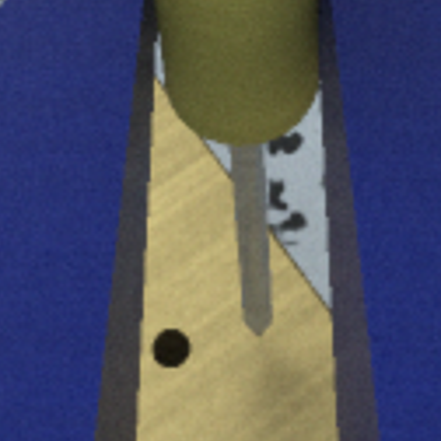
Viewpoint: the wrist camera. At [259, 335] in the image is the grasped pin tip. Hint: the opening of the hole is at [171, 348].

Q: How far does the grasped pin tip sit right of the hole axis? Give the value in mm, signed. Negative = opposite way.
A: +6
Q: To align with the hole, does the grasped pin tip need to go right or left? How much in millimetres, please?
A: left, 6 mm
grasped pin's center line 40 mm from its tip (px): [239, 26]
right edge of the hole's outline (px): [190, 345]
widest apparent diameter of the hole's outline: 40 px
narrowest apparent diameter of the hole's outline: 38 px
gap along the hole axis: 2 mm
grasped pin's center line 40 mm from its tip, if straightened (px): [239, 27]
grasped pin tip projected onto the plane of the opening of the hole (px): [259, 345]
